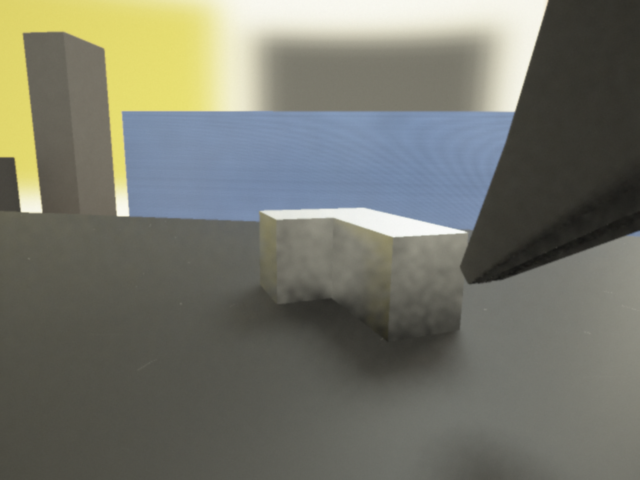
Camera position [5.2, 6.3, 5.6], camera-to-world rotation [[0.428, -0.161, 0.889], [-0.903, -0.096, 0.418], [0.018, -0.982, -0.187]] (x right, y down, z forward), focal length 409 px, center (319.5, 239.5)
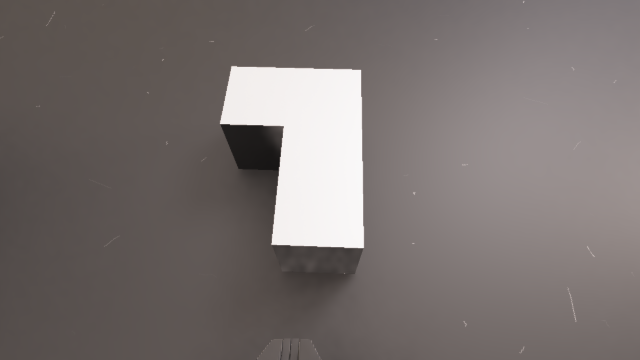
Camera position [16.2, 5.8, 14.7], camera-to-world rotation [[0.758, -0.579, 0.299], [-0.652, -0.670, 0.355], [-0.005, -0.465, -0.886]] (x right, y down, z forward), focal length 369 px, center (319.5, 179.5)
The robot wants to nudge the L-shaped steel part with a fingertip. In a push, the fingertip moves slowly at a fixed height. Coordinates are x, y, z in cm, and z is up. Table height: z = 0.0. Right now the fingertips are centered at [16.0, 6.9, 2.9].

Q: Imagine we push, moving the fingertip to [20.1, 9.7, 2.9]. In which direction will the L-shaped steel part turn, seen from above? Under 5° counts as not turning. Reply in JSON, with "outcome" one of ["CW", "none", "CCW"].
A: {"outcome": "CCW"}
